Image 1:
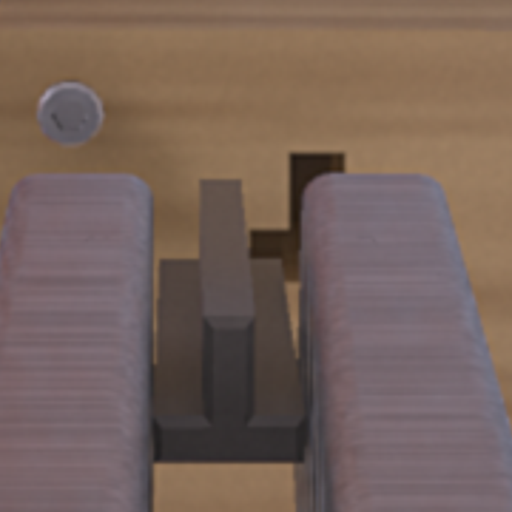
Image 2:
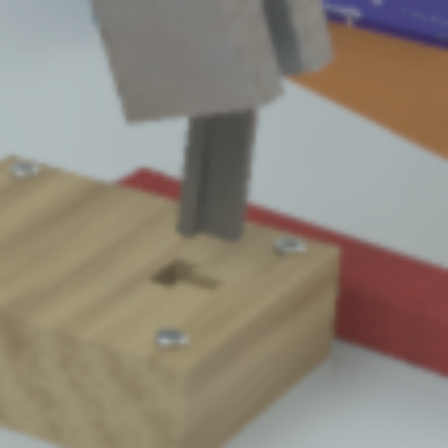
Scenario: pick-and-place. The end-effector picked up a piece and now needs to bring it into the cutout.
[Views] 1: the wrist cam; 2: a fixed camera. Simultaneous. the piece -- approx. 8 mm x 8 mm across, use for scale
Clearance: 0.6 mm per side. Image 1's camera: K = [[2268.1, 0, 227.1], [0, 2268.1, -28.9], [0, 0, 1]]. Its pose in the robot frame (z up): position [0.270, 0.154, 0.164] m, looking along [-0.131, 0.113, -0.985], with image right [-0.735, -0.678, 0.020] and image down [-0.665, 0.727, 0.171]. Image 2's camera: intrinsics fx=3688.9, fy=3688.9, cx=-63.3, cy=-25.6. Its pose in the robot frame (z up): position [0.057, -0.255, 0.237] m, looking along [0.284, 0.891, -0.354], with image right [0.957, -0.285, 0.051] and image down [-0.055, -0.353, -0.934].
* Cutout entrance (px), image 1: (316, 217)
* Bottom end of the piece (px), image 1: (220, 237)
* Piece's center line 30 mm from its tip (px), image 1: (228, 386)
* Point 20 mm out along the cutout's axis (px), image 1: (336, 313)
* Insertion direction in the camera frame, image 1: [-0.02, -0.17, 0.99]
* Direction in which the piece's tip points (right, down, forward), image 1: [-0.02, -0.14, 0.99]
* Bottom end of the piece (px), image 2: (213, 234)
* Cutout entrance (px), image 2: (190, 277)
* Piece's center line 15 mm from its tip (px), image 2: (224, 137)
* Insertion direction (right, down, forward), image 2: [-0.05, 0.93, 0.35]
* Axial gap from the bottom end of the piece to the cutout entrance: 0.0042 m
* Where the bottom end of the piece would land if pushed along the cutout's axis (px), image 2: (211, 261)
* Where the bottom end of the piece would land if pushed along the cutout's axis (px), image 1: (218, 219)
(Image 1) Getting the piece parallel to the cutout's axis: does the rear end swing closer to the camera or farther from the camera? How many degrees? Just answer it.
Farther, 2°
